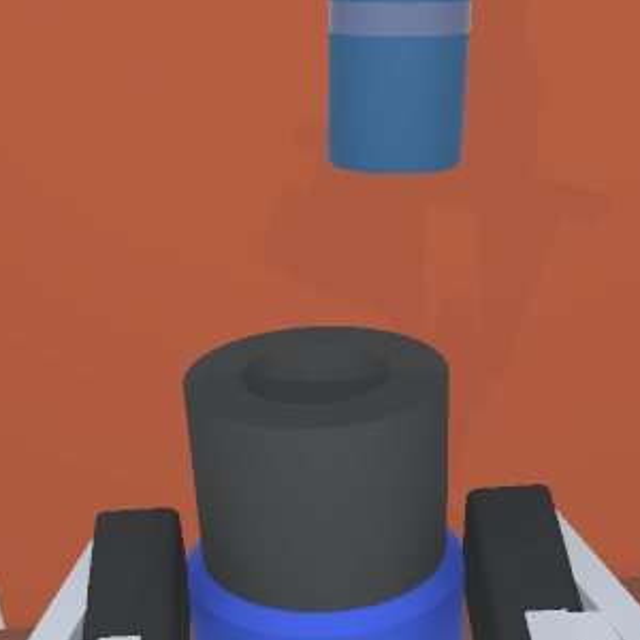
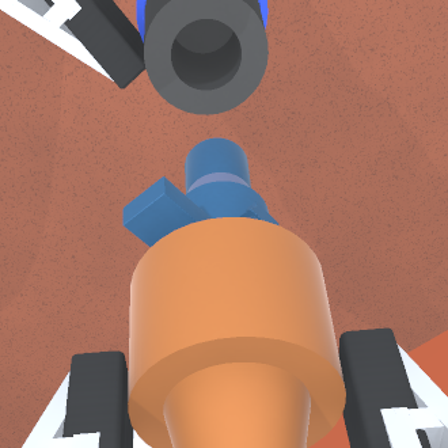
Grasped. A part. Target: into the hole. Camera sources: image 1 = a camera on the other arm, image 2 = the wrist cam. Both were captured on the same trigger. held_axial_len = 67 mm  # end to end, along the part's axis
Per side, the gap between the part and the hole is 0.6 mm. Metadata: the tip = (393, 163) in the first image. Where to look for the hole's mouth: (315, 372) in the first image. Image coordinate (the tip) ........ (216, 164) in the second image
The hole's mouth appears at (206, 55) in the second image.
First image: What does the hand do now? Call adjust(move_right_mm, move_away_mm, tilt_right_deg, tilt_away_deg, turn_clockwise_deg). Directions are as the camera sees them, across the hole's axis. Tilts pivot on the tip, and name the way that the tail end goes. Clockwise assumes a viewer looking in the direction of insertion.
adjust(-6.5, -9.9, -3, -4, 0)
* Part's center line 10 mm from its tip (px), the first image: (399, 18)
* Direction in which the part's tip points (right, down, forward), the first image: [0.00, 0.88, 0.48]
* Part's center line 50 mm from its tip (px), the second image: (237, 414)
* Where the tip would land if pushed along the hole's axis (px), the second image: (212, 124)
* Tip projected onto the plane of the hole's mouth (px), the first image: (395, 323)
